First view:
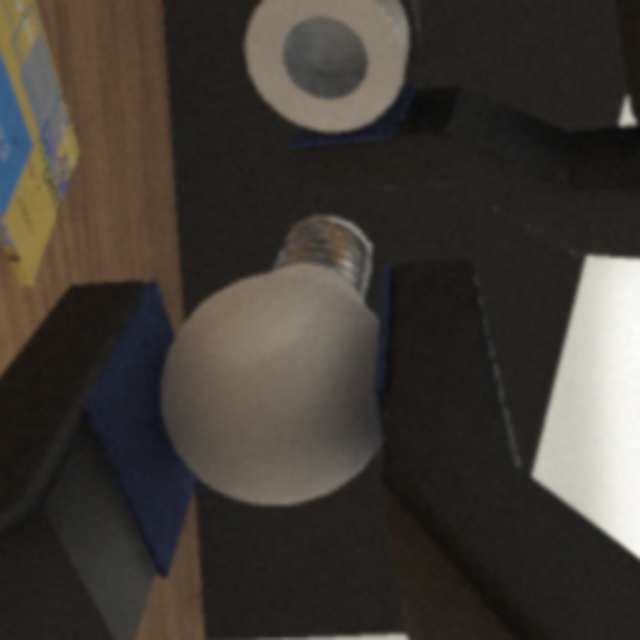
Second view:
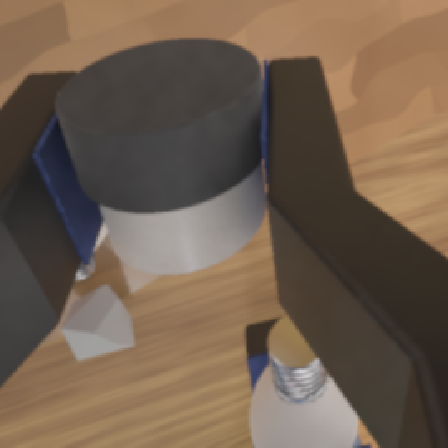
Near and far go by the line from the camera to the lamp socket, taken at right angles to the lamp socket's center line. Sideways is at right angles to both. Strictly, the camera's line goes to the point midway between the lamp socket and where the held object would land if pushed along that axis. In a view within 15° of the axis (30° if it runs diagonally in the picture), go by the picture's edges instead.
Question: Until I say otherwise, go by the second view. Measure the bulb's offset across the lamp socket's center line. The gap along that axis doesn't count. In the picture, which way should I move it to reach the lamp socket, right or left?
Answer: left
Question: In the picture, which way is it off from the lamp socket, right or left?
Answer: right
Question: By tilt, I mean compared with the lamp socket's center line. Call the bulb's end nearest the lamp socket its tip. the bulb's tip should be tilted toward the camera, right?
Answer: no
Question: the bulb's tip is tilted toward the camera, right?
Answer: yes
